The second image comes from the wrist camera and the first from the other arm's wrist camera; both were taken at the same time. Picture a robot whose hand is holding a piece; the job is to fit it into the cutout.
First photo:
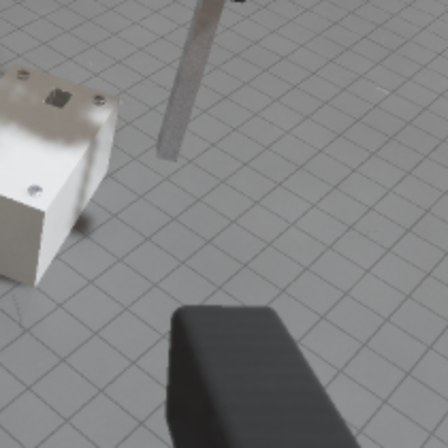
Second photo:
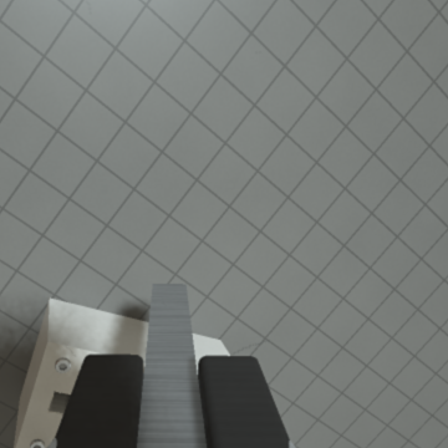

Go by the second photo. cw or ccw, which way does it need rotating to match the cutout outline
cw
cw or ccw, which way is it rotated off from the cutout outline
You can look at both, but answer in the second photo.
ccw
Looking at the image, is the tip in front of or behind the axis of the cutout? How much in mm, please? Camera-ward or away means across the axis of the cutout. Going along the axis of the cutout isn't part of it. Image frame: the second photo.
27 mm in front
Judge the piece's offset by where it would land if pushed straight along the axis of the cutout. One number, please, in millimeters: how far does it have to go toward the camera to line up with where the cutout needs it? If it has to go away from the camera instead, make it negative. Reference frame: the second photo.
-27 mm
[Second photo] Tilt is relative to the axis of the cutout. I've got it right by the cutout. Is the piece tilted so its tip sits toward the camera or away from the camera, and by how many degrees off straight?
Tip away from the camera, 6.2°
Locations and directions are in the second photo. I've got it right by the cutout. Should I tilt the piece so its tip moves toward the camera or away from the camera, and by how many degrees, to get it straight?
Tip toward the camera, 6.2°
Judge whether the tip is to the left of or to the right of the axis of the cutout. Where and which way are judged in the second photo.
Right
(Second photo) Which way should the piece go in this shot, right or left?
It should go left.
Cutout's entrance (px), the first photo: (58, 97)
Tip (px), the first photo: (166, 153)
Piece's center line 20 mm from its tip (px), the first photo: (184, 90)
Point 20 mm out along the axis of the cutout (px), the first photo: (65, 43)
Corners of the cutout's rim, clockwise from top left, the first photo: (55, 87), (73, 93), (62, 108), (43, 101)
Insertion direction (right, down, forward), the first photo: [-0.08, 0.74, 0.66]
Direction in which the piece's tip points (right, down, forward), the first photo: [-0.17, 0.84, 0.51]
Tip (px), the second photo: (169, 294)
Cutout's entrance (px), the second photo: (67, 404)
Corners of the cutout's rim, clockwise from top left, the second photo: (54, 391), (86, 398), (80, 417), (48, 411)
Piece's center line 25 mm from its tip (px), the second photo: (169, 330)
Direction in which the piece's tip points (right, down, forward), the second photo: [0.01, -0.28, 0.96]
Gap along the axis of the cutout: 5 mm
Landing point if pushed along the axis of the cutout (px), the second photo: (165, 287)
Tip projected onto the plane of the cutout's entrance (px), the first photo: (162, 166)
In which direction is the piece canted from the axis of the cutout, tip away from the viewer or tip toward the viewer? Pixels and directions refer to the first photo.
Toward
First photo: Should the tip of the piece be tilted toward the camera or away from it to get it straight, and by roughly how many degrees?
Away from the camera, 11.2°
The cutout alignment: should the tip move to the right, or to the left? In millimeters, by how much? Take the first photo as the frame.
34 mm left
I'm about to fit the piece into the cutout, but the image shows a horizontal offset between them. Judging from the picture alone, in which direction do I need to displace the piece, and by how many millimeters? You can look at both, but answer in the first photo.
Left, 34 mm.
